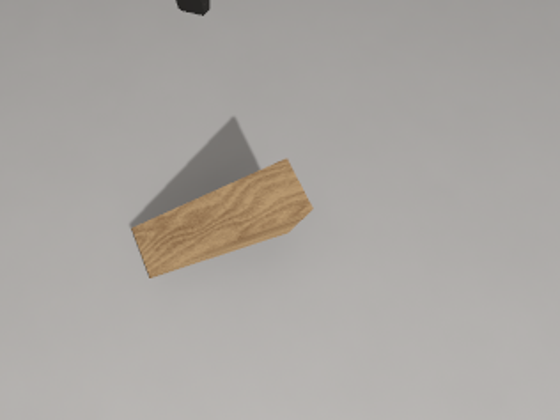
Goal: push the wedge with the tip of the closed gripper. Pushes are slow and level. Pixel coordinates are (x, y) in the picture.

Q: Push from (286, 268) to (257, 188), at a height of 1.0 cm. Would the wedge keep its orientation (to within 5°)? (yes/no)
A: no
